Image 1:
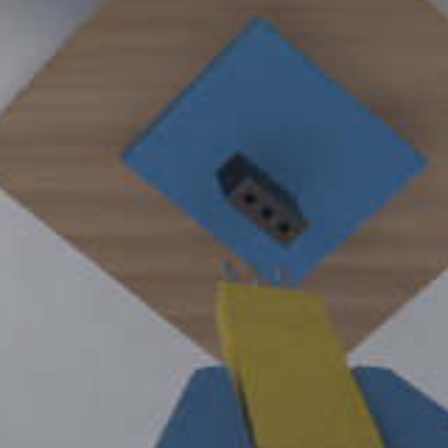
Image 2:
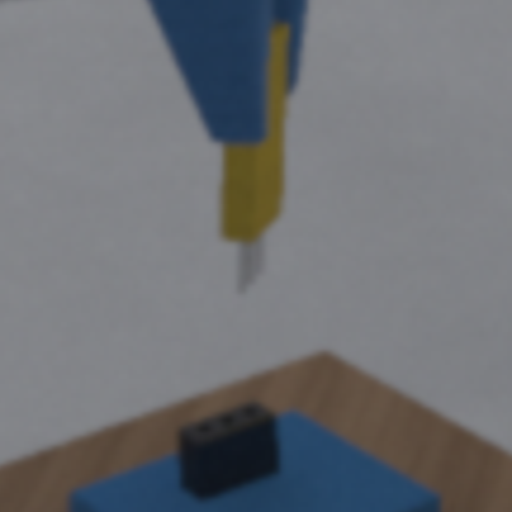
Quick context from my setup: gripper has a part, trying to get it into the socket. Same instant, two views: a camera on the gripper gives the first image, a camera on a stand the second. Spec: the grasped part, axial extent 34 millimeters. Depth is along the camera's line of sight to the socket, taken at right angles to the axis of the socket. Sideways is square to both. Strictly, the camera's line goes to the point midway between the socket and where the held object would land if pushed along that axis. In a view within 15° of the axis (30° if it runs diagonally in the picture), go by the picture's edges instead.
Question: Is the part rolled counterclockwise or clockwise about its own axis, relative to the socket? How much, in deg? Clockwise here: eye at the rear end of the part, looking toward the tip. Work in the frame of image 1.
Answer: counterclockwise, 36.2°
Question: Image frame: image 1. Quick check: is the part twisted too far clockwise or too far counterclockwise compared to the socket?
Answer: counterclockwise
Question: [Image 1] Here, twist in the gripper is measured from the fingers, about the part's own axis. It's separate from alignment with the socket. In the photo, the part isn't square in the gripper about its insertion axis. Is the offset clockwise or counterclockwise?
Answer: Clockwise
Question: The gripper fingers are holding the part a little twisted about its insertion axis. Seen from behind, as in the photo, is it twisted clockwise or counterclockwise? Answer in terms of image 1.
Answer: Clockwise
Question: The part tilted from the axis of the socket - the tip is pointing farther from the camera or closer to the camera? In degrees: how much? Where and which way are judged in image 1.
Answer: farther, 3.8°
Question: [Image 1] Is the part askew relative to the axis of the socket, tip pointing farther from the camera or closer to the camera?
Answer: farther
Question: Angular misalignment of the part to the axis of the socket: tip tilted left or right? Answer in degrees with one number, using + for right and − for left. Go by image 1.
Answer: +1.5
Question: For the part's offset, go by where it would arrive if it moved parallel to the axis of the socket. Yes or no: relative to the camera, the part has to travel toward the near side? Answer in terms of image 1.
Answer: No
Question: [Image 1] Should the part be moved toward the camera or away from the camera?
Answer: away from the camera
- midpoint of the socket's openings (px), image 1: (267, 214)
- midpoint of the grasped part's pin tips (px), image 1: (254, 268)
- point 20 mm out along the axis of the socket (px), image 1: (305, 300)
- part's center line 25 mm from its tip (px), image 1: (298, 409)
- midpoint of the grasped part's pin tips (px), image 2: (250, 282)
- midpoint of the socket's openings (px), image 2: (227, 419)
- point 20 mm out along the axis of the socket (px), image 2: (221, 276)
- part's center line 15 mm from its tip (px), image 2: (253, 172)
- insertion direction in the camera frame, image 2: [0.01, 0.96, 0.29]
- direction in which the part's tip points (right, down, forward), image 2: [-0.05, 0.97, 0.25]
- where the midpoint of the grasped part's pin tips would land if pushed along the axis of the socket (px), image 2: (255, 400)
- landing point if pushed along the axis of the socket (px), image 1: (229, 200)
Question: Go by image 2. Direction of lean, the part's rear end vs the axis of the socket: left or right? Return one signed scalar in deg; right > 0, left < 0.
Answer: +3.6
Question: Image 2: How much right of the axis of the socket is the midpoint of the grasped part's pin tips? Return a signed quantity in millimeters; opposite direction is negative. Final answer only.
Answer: +3.6
